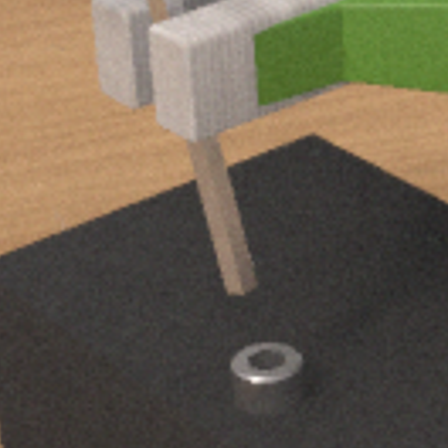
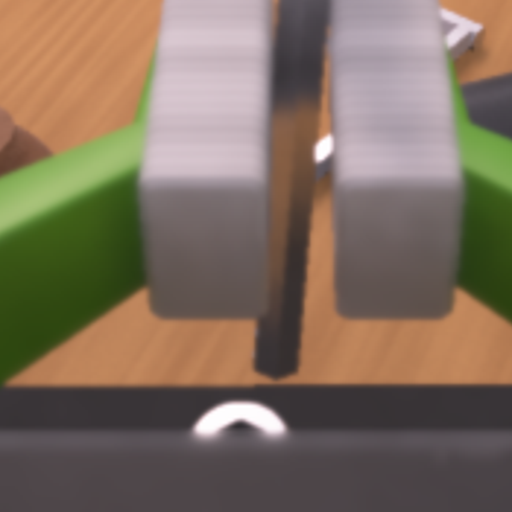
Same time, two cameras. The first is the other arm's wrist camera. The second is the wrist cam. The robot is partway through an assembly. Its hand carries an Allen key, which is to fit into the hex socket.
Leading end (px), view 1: [242, 287]
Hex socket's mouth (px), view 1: [266, 360]
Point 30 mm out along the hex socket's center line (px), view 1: [250, 140]
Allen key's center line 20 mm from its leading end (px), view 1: [204, 145]
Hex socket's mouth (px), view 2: [239, 441]
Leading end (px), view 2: [275, 365]
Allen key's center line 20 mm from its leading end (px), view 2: [290, 168]
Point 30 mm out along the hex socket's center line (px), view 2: [230, 190]
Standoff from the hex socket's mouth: 9 mm
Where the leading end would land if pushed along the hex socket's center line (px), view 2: [276, 435]
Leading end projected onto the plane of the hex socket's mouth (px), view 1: [247, 351]
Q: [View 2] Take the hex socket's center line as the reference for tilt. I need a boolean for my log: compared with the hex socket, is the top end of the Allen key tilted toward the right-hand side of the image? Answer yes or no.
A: yes
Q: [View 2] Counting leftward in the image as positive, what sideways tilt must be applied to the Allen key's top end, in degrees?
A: 4°
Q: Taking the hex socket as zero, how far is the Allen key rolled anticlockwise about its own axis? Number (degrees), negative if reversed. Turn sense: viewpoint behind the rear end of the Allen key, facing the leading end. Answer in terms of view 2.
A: 0
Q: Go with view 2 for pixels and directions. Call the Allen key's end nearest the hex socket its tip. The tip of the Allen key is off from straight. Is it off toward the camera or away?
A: toward
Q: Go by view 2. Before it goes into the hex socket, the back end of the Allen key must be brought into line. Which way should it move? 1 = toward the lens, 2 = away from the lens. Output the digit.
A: 1
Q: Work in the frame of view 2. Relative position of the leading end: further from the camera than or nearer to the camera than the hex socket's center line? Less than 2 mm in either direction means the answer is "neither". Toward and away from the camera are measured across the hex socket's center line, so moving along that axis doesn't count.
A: neither
